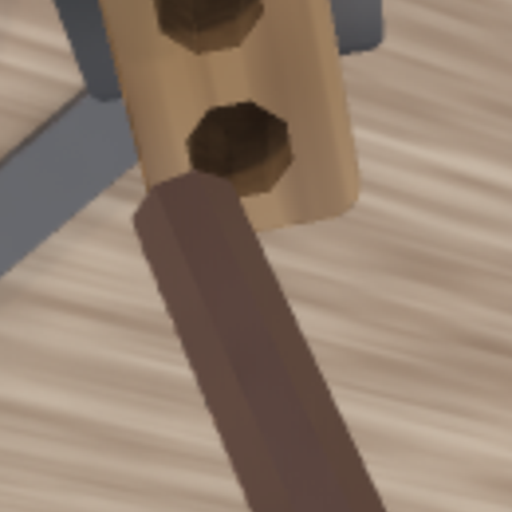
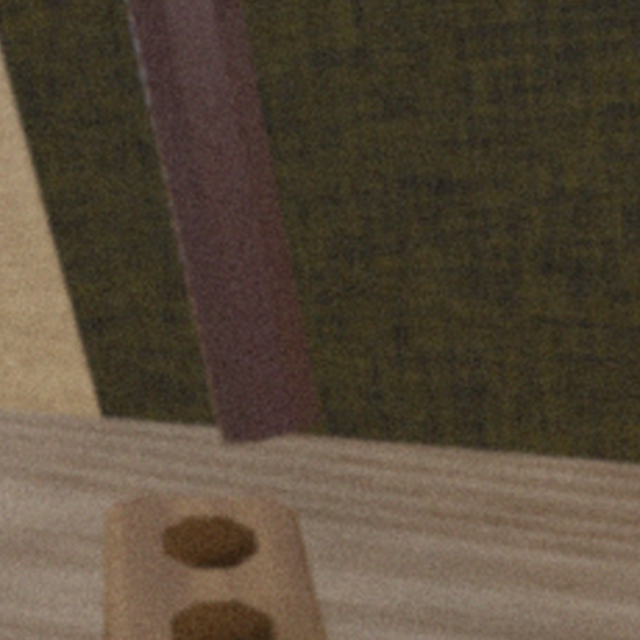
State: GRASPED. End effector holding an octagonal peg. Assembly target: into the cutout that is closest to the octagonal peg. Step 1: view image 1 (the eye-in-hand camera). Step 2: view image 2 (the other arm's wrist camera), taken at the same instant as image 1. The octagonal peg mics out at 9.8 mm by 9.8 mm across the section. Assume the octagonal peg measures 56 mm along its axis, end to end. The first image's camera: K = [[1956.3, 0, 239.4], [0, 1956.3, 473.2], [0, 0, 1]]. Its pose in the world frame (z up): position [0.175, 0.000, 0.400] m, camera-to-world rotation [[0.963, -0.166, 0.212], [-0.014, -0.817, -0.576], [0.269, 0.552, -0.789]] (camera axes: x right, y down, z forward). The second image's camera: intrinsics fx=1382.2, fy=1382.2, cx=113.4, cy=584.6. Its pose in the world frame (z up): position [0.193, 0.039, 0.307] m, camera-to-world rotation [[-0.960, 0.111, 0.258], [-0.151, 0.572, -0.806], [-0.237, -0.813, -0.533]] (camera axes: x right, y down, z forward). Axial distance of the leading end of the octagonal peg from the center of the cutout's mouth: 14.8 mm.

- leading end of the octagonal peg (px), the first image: [185, 214]
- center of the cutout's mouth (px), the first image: [239, 151]
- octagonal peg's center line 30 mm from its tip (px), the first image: [288, 447]
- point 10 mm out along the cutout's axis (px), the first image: [242, 197]
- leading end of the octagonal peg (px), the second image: [269, 427]
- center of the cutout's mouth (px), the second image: [210, 541]
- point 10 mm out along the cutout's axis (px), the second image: [214, 460]
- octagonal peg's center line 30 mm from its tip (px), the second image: [206, 120]
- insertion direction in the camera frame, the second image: [0.00, 0.82, 0.58]
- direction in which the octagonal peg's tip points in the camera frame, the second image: [0.23, 0.92, 0.31]
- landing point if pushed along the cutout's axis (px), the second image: [260, 550]
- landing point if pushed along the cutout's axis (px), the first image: [184, 144]
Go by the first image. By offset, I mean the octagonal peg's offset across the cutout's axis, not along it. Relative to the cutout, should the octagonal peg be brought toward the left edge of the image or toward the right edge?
It should be brought toward the right edge.
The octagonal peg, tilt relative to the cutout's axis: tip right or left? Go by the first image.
left
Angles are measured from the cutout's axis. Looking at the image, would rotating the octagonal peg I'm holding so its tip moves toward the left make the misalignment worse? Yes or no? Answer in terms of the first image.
Yes
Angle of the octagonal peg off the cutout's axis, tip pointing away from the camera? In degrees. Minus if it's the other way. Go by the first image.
-15
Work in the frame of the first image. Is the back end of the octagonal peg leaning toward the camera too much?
No
